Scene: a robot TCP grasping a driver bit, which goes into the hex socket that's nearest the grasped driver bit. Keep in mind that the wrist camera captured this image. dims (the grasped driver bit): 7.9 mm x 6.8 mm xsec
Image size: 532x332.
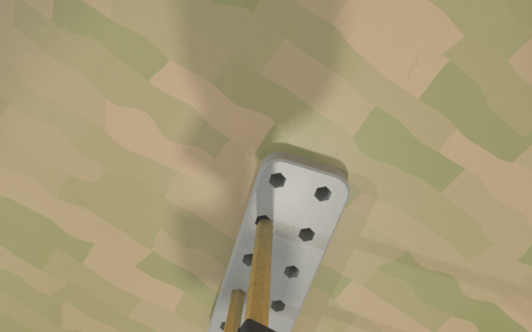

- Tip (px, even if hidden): (265, 225)
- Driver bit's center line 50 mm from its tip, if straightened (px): (257, 296)
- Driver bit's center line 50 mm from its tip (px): (258, 292)
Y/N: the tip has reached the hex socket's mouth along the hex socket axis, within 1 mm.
Yes
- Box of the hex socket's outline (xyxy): [255, 215, 271, 229]
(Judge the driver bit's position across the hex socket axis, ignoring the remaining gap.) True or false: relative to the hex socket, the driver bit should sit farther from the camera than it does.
False
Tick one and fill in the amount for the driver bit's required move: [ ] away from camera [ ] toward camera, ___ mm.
Toward camera, 1.4 mm
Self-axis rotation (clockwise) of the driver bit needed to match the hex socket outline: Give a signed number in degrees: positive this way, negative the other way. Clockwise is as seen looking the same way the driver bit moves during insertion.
-14
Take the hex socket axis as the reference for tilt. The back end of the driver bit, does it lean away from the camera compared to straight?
No
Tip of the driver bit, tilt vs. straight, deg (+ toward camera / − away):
-2°
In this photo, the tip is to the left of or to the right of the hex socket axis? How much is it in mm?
Right, 1.1 mm
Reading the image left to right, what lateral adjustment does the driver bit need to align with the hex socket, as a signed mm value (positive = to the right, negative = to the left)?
-1.1 mm
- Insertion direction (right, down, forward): [0.05, -0.37, 0.93]
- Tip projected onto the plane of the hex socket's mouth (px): (265, 224)
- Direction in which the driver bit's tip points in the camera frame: [0.04, -0.34, 0.94]
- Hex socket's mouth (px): (263, 222)
